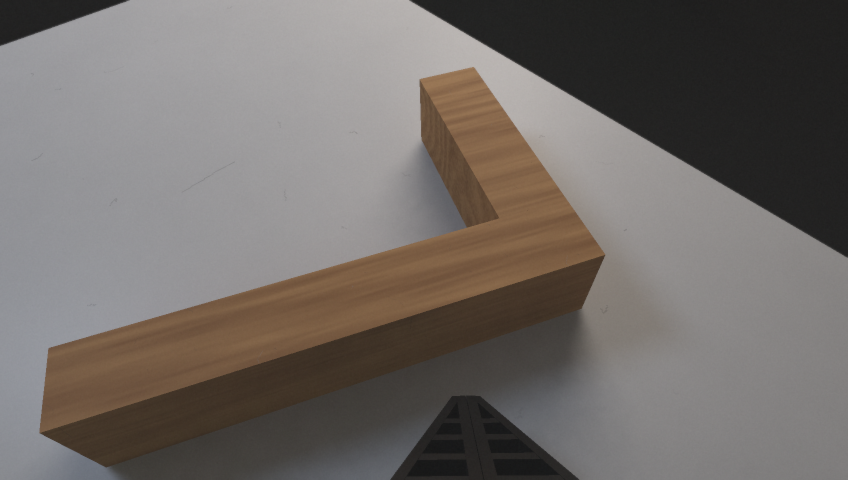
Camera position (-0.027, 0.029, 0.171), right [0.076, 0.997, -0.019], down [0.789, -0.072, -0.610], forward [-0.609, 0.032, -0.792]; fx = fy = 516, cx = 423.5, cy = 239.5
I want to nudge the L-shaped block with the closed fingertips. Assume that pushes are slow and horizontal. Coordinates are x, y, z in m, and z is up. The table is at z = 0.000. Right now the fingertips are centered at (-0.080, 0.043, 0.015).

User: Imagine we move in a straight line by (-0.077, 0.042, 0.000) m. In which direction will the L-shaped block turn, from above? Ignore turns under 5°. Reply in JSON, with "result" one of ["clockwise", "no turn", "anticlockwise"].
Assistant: {"result": "anticlockwise"}

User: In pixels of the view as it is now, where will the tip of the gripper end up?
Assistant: (547, 212)

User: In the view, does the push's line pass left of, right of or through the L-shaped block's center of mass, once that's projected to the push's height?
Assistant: Right of it
